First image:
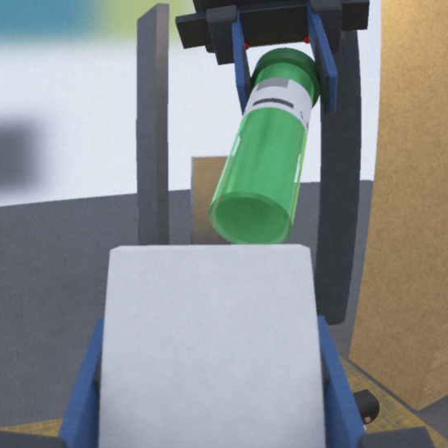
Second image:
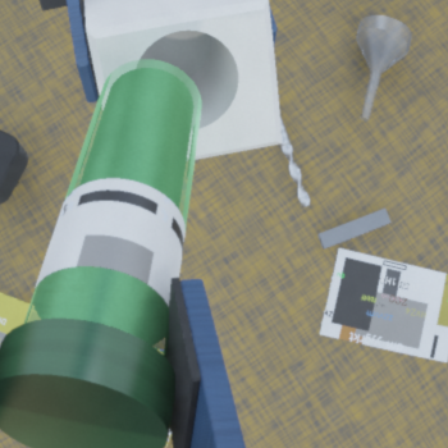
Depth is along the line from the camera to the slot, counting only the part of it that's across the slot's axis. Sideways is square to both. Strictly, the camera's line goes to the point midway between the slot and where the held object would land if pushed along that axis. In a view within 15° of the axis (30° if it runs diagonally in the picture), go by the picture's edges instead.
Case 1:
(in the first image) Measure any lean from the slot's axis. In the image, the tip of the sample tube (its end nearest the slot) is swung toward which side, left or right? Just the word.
left
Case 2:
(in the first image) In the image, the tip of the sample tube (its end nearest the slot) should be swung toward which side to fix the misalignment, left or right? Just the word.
right
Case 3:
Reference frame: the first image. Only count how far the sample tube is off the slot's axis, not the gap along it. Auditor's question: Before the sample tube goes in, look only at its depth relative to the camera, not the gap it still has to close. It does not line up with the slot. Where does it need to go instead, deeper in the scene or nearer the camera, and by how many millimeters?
Deeper in the scene, 1 mm
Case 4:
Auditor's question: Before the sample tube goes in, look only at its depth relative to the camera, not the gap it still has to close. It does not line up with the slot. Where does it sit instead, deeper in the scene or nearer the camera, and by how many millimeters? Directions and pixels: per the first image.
Nearer the camera, 1 mm
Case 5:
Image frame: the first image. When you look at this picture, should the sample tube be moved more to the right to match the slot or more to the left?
left
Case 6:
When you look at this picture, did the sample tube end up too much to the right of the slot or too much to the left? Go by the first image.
right
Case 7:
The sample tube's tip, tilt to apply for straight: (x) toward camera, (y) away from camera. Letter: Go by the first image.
y
